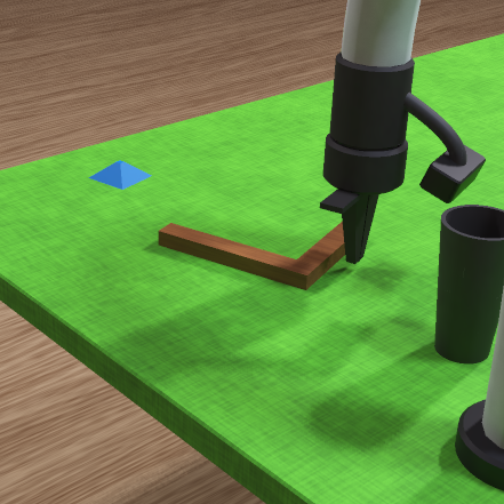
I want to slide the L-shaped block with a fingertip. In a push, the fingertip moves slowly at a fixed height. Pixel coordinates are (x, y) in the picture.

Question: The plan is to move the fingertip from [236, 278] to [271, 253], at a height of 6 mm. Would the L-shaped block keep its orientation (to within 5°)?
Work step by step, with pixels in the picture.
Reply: In the picture, it goes mostly right.
The center of mass is at [273, 252].
The push's line passes through the center of mass.
Pushing right, through the center of mass, slides it with almost no turn.
Answer: Yes.
